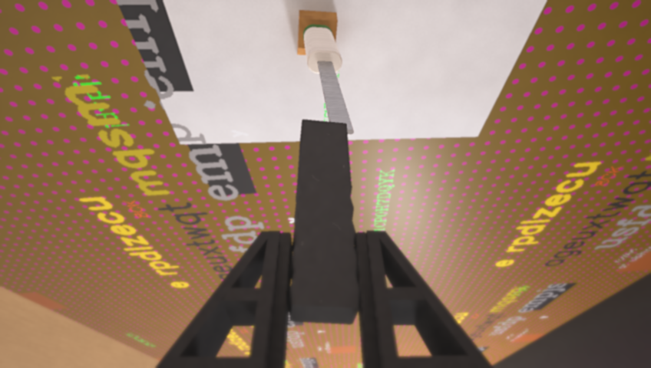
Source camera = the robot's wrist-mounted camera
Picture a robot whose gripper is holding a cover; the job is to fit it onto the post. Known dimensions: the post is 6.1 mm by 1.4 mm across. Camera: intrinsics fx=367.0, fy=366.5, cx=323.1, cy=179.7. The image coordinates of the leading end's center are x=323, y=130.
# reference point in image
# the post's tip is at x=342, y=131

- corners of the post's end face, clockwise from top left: x=331, y=129, x=354, y=129, x=353, y=134, x=330, y=133
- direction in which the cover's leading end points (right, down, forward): [0.00, -0.72, 0.70]
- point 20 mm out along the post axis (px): x=353, y=175
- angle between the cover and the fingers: 0°
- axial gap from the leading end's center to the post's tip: 2 mm
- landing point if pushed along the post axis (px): x=322, y=127
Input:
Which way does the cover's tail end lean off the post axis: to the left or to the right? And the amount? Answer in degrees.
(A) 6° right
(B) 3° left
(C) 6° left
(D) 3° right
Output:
C
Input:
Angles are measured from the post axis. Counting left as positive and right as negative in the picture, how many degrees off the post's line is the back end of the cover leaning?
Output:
6°
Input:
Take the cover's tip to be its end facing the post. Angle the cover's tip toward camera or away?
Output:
away
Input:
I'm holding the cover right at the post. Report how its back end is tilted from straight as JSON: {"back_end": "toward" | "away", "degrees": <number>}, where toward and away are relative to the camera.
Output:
{"back_end": "away", "degrees": 10}
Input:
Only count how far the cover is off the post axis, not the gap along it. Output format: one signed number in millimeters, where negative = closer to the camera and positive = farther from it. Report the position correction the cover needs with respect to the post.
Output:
2
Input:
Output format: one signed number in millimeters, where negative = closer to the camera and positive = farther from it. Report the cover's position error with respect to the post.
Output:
-2
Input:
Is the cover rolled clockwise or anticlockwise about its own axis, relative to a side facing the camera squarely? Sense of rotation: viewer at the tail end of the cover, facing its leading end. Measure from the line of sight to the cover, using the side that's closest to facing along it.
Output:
clockwise
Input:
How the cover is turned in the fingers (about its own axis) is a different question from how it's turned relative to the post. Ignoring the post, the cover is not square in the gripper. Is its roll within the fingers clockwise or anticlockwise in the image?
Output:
Clockwise
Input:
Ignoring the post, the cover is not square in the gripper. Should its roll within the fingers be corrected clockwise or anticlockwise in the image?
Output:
Anticlockwise
